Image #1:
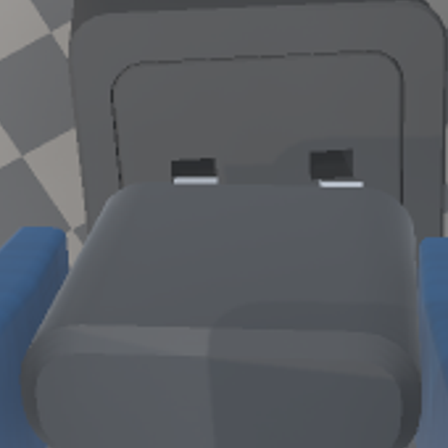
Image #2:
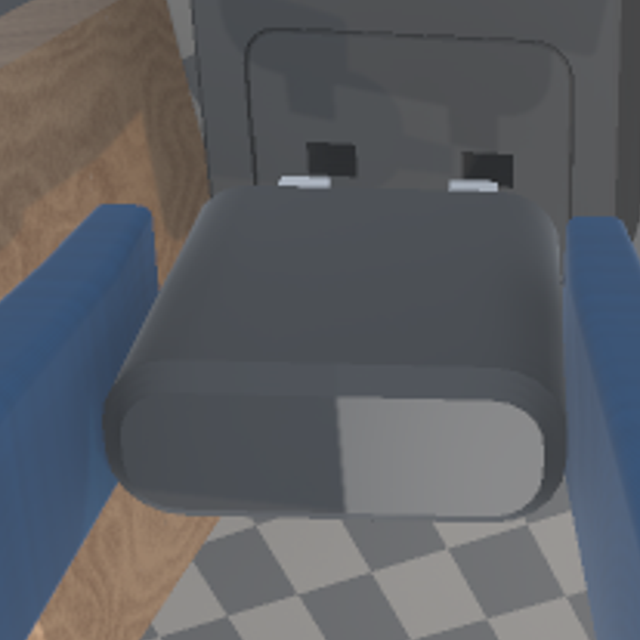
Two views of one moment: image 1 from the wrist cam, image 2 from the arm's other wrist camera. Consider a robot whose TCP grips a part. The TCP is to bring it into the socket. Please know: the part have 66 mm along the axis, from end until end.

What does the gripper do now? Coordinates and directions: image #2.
Tilt the part's tail end 11 degrees left, pivoting on its tip. Then guide it straight in.
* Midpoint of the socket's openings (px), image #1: [263, 169]
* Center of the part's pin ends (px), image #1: [269, 191]
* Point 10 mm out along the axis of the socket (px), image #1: [270, 191]
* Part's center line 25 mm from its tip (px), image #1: [254, 256]
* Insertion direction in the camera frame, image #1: [-0.18, -0.46, 0.87]
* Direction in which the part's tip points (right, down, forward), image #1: [0.01, -0.46, 0.89]
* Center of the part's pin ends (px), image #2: [390, 191]
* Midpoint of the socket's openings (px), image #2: [408, 164]
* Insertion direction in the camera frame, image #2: [0.19, -0.44, 0.88]
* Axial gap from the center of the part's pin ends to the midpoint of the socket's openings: 10.1 mm
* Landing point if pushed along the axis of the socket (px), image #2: [410, 165]
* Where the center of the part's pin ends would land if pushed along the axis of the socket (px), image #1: [262, 168]
